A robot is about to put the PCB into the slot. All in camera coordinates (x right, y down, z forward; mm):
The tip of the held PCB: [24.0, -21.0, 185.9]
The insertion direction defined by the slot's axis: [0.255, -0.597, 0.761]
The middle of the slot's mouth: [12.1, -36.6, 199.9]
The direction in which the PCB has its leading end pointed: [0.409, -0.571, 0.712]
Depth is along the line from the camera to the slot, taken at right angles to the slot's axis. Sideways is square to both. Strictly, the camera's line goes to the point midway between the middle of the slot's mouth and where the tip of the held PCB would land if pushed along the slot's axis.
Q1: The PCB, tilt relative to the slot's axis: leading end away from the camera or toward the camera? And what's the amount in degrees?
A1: 3° toward
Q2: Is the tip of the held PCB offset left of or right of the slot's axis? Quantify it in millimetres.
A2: 17 mm right
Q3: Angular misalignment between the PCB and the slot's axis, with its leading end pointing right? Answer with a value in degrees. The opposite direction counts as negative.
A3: 9
